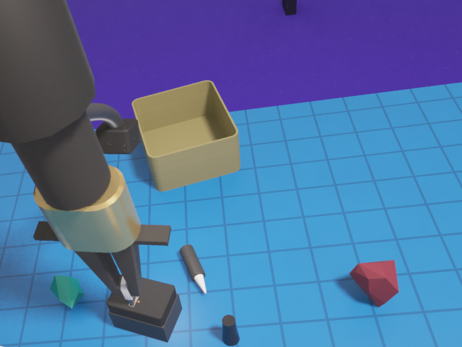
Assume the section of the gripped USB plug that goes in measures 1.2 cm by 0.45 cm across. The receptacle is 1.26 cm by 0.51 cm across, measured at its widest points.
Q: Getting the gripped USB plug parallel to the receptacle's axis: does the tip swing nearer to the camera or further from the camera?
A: Nearer
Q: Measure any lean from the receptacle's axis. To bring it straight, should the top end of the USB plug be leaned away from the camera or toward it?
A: Lean it 4.6 degrees away from the camera.
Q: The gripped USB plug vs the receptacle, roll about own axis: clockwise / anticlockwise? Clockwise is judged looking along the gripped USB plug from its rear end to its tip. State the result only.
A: Anticlockwise
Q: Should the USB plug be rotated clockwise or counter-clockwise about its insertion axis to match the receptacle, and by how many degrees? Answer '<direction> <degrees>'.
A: clockwise 11.7
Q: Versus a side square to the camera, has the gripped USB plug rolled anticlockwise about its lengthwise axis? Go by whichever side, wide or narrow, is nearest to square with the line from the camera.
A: No
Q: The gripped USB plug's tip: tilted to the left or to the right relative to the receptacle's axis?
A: Right
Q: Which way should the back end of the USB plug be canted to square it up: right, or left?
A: It should be canted right.
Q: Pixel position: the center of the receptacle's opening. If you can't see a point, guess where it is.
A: (133, 300)
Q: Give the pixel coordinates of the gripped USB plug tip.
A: (133, 299)
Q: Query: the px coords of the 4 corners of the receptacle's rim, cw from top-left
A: (134, 294), (138, 295), (133, 306), (128, 305)
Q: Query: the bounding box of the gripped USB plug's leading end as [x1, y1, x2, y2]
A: [129, 293, 136, 304]
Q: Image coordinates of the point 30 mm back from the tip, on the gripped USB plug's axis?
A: (125, 284)
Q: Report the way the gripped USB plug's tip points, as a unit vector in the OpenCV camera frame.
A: [0.18, 0.58, 0.80]
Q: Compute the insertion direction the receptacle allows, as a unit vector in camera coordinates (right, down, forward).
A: [0.16, 0.65, 0.74]
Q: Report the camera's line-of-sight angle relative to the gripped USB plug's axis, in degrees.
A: 30.8°
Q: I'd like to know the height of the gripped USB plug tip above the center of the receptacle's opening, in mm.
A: 2.2 mm
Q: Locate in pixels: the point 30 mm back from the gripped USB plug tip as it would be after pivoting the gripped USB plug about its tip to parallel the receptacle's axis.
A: (126, 281)
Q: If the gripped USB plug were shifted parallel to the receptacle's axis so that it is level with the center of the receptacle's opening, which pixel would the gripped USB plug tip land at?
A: (133, 300)
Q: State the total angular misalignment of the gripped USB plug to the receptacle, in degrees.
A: 5.6°
